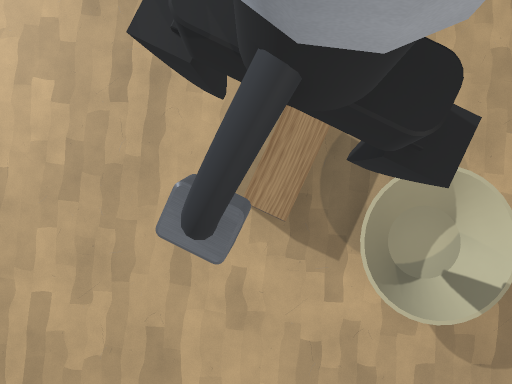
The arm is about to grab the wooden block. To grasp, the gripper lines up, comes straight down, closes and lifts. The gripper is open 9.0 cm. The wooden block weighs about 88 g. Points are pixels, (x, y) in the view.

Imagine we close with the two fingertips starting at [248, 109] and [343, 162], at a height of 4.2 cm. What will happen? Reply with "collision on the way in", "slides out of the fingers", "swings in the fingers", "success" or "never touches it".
never touches it
